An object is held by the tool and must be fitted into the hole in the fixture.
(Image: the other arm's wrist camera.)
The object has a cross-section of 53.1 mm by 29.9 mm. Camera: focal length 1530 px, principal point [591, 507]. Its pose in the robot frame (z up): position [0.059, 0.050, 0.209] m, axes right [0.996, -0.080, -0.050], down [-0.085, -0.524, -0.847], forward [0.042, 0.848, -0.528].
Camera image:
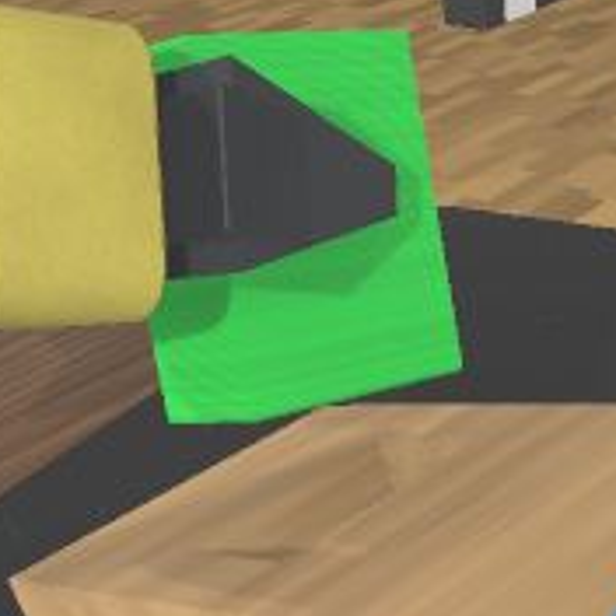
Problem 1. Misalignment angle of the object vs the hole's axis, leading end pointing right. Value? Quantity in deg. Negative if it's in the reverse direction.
-9.2

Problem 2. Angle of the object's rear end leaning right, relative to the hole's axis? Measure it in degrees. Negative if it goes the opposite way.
9.2

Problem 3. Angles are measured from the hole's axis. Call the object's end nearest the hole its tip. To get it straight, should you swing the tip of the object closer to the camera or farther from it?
farther

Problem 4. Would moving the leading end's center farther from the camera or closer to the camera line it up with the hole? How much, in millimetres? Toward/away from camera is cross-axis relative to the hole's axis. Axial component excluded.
Can't tell exactly from this view: probably between 10 mm closer and 1 mm farther. I'd look again from closer, or from another side.

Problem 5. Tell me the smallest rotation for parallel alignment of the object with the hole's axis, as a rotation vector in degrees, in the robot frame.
[10, -7, 3]

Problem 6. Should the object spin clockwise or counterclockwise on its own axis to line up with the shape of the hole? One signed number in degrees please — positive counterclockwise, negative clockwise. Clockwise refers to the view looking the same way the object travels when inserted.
0.0

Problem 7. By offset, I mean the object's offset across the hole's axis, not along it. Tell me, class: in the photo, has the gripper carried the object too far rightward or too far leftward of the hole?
It has carried it too far rightward.

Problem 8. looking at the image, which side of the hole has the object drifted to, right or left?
right

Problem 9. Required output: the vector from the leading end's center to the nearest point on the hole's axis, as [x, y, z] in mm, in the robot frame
[-3.7, -4.0, 0.0]

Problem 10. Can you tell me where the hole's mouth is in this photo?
[332, 494]

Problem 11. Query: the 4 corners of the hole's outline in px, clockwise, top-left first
[183, 551], [376, 438], [475, 440], [279, 562]

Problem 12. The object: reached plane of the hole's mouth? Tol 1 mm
No

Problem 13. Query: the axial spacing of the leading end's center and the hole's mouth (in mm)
20

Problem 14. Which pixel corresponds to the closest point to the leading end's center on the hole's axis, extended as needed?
[300, 407]

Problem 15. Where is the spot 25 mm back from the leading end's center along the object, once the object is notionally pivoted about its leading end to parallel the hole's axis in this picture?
[279, 281]

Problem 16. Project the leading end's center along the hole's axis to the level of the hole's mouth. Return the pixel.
[351, 483]
